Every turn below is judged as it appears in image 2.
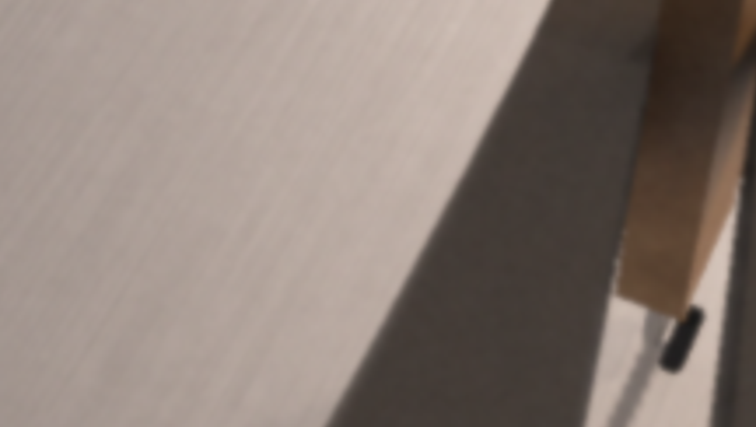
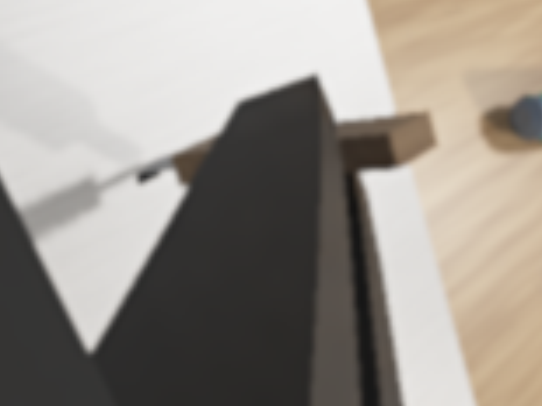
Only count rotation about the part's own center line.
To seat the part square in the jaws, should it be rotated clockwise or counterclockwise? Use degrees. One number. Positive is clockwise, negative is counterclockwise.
-13
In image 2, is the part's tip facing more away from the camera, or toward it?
away
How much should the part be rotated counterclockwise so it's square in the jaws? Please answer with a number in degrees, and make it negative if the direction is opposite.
13
